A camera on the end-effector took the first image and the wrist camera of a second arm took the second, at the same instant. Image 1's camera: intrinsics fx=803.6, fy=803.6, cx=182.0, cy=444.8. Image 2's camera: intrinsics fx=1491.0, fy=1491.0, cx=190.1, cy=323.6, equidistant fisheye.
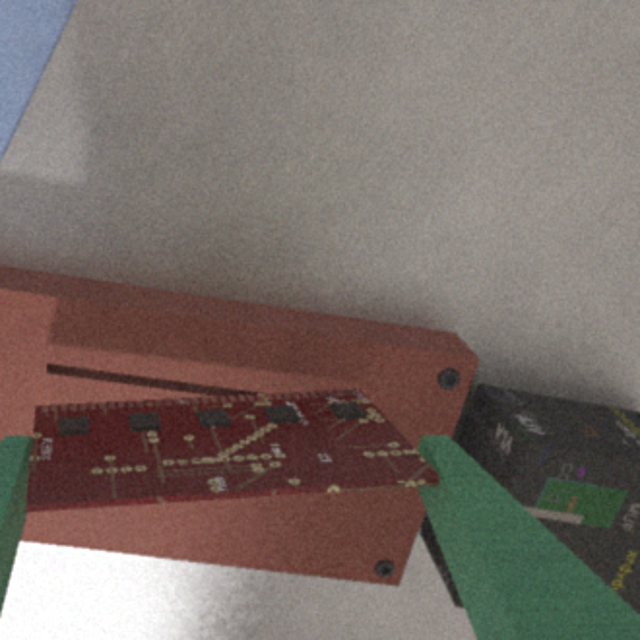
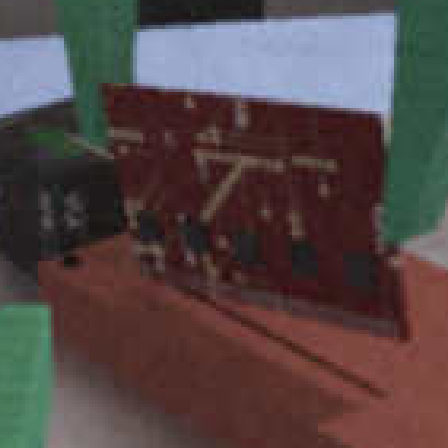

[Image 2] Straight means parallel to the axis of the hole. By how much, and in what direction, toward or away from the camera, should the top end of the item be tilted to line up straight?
1.7° toward the camera
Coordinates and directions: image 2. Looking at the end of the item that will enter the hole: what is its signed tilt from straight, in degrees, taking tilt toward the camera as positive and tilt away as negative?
1.7°
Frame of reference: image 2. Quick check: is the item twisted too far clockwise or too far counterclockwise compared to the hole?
counterclockwise
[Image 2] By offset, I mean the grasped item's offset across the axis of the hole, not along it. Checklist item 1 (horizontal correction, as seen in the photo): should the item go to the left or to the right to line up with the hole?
Left
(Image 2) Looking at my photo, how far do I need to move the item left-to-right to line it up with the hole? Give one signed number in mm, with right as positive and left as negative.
-1.0 mm
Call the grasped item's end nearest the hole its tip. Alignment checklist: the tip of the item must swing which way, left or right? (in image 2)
left
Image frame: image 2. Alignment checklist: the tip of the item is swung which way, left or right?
right
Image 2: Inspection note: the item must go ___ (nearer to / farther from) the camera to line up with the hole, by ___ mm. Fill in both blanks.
Farther from, 1.3 mm
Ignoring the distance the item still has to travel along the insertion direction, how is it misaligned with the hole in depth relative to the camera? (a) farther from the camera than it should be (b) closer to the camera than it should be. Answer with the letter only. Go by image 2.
b
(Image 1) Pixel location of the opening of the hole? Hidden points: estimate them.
(207, 390)
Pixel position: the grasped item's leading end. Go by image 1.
(201, 400)
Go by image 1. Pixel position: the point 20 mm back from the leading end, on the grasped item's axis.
(216, 437)
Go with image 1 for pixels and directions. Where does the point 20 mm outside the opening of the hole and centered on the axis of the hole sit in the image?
(211, 430)
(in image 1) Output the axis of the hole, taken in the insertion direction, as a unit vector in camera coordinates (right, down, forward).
[-0.02, -0.47, 0.88]
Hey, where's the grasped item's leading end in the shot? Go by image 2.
(265, 307)
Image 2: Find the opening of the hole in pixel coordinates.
(260, 329)
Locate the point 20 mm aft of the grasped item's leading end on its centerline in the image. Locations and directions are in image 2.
(248, 214)
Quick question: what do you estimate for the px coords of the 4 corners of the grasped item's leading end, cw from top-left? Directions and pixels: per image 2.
(143, 279), (148, 276), (405, 338), (400, 342)
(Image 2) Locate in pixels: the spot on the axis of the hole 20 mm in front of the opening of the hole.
(257, 238)
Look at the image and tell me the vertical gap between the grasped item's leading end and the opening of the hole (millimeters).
5.7
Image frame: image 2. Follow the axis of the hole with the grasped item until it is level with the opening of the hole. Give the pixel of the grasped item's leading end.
(265, 332)
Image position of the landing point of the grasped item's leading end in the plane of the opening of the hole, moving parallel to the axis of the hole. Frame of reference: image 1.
(200, 389)
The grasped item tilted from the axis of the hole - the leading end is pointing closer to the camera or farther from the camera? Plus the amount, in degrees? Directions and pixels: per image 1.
2.8 degrees farther
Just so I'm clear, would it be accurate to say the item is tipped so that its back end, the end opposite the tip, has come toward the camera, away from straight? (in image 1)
Yes
